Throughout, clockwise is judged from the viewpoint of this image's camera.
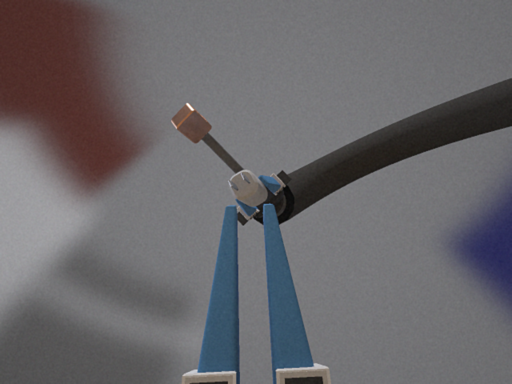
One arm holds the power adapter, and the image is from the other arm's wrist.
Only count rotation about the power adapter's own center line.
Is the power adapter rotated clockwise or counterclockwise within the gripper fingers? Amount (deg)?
15° clockwise

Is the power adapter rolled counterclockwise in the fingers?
No
